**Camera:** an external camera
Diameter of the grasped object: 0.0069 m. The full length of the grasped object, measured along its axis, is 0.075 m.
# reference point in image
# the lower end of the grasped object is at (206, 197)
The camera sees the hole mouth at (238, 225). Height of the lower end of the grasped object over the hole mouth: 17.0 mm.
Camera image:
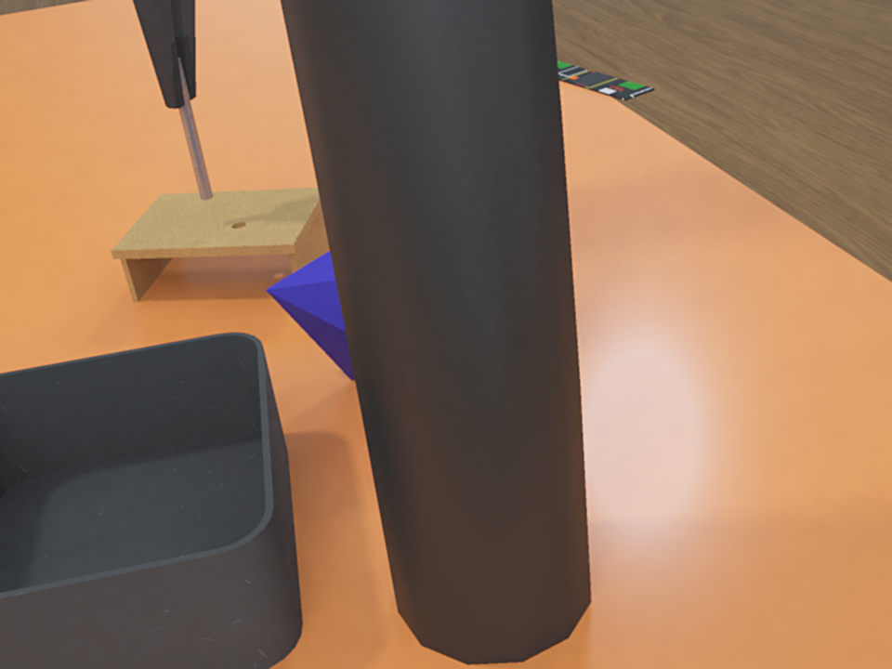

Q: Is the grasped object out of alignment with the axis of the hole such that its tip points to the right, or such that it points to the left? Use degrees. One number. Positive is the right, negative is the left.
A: 0.0

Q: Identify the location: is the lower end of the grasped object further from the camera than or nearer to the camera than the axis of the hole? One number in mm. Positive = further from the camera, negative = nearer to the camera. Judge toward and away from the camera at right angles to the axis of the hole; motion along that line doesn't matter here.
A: 5.8

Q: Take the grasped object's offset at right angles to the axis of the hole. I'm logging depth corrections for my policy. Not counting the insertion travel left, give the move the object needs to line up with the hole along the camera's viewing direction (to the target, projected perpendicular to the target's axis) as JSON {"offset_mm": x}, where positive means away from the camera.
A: {"offset_mm": -5.8}
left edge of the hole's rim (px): (231, 226)
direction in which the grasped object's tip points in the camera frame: [0.10, 0.85, 0.52]
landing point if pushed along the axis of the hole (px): (213, 225)
